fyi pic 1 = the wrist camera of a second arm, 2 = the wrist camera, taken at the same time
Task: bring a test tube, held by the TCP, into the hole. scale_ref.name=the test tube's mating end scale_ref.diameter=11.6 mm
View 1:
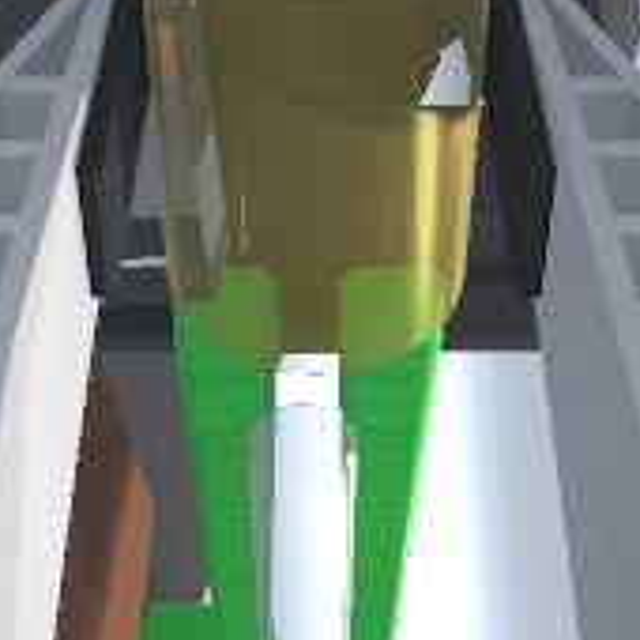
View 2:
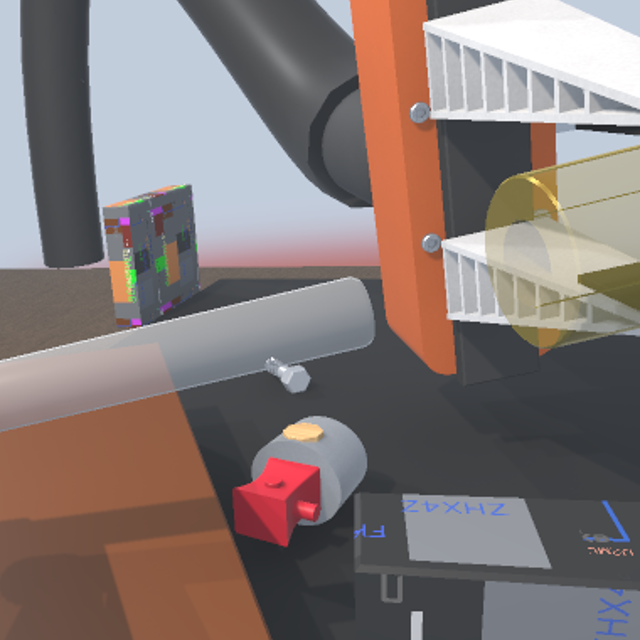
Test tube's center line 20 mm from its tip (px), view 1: [303, 544]
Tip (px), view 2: [363, 310]
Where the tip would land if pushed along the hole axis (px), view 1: [300, 269]

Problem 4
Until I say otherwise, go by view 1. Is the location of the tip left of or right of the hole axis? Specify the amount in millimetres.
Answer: 1.5 mm left

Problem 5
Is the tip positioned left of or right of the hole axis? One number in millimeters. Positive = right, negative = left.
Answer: -1.5
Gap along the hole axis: 25.8 mm
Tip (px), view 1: [302, 440]
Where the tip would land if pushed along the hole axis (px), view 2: [525, 272]
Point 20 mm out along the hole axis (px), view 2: [398, 294]
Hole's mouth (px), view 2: [526, 264]
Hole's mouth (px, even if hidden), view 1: [316, 266]
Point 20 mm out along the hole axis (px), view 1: [316, 402]
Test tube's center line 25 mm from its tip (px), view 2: [210, 346]
